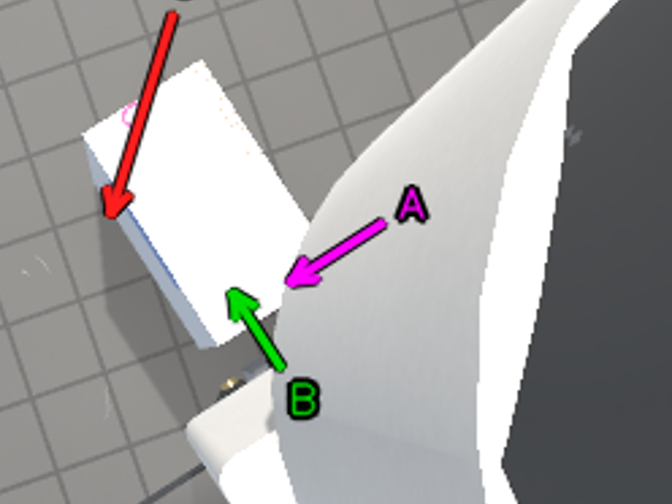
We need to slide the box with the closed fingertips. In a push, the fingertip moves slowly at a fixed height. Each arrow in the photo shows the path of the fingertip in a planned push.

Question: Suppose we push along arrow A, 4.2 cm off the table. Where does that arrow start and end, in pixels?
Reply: From [381, 223] to [291, 281]

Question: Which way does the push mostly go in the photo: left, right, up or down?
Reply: left

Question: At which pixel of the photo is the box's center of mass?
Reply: [200, 221]

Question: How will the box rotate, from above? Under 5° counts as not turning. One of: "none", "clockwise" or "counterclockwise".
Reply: clockwise
